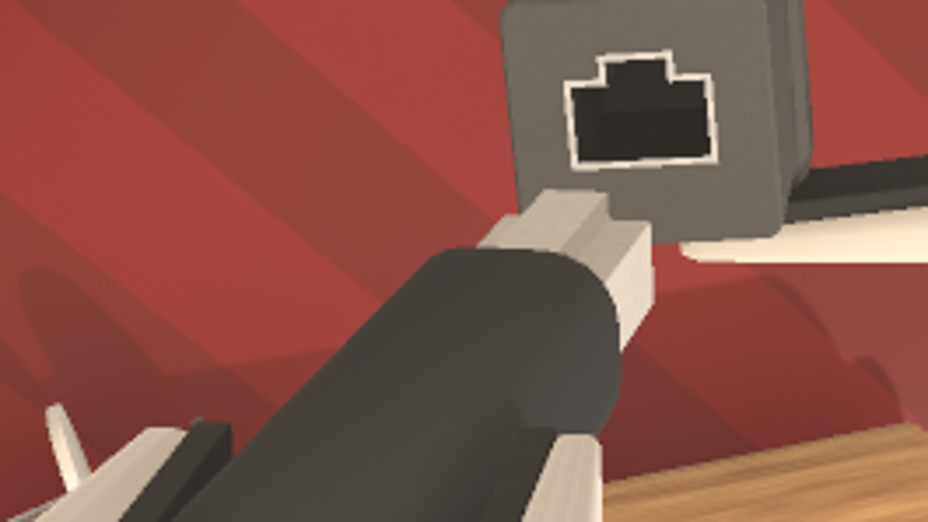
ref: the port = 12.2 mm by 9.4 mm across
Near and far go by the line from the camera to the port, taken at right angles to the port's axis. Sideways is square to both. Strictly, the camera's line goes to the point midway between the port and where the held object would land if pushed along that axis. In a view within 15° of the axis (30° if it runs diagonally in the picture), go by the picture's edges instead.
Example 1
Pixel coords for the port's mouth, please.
(641, 121)

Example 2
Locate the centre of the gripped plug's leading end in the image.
(580, 257)

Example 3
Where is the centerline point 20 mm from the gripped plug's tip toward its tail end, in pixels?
(489, 371)

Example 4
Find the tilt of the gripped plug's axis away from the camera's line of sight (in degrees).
29

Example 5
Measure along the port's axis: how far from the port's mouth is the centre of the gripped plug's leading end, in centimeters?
2.6 cm

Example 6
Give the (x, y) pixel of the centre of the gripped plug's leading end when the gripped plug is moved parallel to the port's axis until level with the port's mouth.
(629, 149)

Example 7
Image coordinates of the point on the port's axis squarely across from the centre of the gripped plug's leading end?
(593, 225)

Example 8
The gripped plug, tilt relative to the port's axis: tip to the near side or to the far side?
Near side

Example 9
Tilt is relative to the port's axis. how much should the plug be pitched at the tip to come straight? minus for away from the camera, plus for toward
-4°

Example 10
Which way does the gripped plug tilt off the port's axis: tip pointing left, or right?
Right

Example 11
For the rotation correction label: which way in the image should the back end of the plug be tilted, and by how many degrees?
Right, 7°

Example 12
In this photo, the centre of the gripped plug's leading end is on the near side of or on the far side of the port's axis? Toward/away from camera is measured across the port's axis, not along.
Far side

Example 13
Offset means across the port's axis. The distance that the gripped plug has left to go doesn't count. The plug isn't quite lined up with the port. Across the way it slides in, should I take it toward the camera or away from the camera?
toward

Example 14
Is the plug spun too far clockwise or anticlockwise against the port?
clockwise

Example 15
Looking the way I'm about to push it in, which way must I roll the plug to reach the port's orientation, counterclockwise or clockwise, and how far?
Counterclockwise, 3°.

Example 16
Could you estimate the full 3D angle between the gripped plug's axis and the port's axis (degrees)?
8
